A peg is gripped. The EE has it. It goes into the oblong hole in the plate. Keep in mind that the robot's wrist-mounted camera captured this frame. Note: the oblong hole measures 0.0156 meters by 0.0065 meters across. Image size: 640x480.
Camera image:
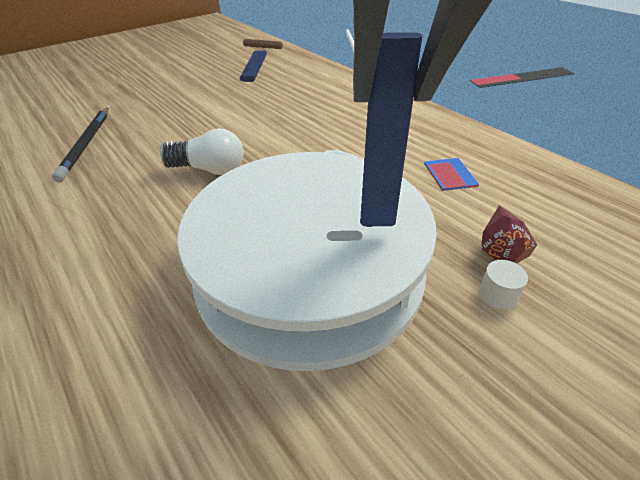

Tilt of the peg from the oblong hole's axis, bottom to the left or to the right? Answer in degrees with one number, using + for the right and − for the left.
0

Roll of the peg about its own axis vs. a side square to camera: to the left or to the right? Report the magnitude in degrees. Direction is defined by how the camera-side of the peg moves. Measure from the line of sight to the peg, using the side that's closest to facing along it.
10 deg right

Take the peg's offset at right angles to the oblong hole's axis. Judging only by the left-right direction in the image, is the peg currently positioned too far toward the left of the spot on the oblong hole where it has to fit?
No
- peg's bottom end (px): [377, 222]
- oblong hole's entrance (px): [344, 235]
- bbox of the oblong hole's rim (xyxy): [326, 230, 362, 241]
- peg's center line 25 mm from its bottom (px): [383, 170]
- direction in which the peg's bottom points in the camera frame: [0.02, 0.74, 0.67]
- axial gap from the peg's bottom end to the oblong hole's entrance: 7.7 mm
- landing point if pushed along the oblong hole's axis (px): [376, 236]
